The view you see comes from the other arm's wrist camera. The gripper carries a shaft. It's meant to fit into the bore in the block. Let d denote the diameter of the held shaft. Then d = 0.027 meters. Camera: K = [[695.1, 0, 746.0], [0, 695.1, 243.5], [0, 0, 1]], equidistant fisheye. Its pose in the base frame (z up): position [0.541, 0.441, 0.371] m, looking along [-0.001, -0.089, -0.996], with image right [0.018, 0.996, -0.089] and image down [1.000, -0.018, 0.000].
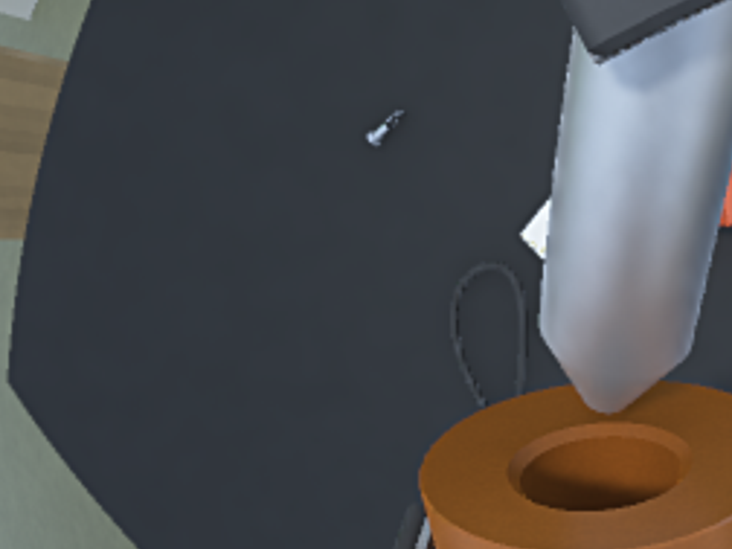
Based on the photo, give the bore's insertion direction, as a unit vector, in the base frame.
[0.98, 0.00, -0.19]
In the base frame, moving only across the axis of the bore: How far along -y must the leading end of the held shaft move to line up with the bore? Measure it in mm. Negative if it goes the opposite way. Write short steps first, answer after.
Move right ≈ -2.5 mm, along [-0.06, 0.95, -0.32]
Move to the far side ≈ -16.9 mm, along [-0.18, -0.32, -0.93]
y: -2.5 × 0.95 + -16.9 × -0.32 = 3.0 mm
Answer: -3.0
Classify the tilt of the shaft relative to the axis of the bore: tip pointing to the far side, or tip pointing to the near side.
far side
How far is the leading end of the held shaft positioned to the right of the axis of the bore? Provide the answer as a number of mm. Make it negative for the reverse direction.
2.5
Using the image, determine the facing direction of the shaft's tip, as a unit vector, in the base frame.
[0.87, -0.27, -0.41]
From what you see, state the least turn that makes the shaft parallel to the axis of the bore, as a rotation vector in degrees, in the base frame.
[3, -14, 16]
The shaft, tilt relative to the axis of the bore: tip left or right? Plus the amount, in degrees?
11° left
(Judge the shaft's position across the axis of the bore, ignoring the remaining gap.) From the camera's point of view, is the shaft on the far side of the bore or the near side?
The far side
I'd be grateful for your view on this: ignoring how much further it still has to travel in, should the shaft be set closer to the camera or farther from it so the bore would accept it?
closer
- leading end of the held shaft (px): (606,398)
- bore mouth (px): (599,461)
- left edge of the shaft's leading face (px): (583,397)
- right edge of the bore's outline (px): (680,452)
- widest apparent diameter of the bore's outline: 163 px
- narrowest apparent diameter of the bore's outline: 76 px
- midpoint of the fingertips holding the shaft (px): (663,44)
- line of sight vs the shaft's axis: 50°
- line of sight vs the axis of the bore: 62°
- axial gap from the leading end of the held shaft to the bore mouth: 4.4 mm
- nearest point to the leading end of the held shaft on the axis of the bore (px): (596,438)
